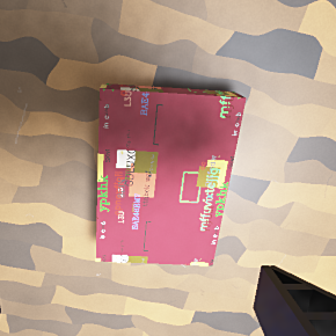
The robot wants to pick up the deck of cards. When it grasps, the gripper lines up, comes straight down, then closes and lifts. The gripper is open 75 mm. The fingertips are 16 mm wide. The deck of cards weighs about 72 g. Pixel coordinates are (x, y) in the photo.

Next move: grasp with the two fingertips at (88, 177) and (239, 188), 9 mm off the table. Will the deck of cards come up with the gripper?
Yes
